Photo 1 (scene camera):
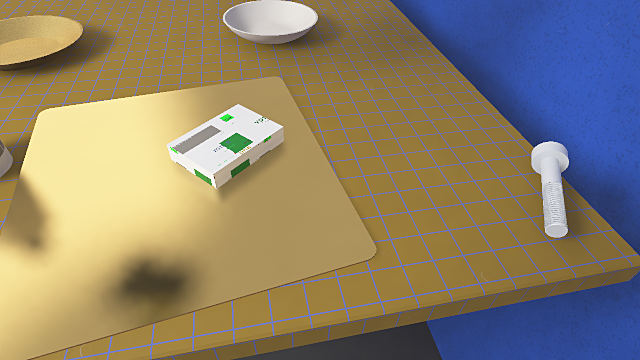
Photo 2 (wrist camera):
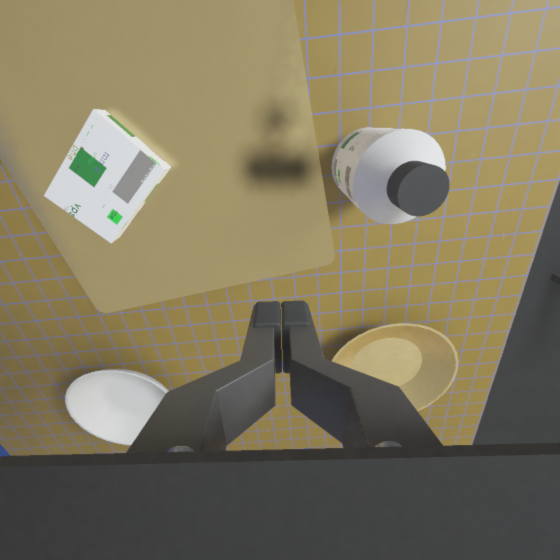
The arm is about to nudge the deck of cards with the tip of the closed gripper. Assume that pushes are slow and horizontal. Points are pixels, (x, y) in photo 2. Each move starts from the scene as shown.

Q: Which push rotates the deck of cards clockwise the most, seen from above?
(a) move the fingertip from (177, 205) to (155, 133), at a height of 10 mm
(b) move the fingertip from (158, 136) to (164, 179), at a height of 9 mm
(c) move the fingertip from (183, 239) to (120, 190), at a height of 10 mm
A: (b)
